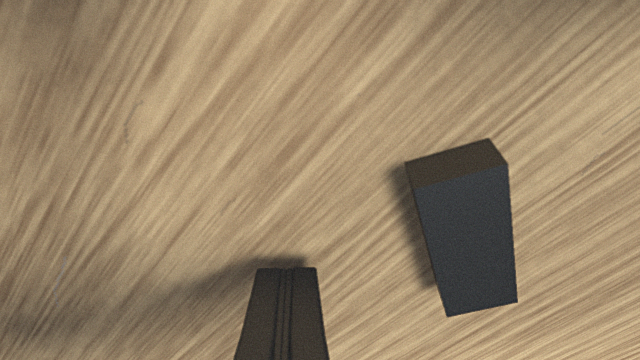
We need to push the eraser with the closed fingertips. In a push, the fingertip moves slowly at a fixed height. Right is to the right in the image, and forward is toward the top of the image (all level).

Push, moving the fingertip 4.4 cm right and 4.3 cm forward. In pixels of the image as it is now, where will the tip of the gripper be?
(448, 170)

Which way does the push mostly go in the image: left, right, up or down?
right

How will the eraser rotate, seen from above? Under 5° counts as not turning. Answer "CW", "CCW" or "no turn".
CW

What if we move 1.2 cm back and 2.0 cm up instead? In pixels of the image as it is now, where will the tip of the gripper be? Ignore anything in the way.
(286, 359)

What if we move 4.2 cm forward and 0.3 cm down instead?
(280, 167)
